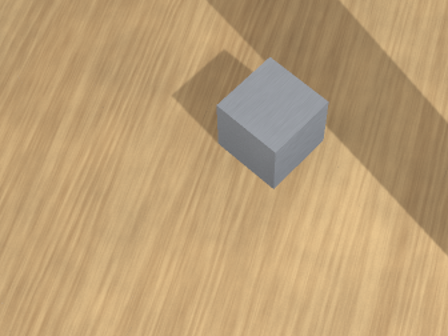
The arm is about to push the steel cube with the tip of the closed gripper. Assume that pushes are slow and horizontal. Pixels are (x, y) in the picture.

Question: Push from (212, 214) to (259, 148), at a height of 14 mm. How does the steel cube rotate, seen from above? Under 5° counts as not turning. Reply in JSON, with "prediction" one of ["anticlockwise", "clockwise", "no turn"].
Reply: {"prediction": "no turn"}
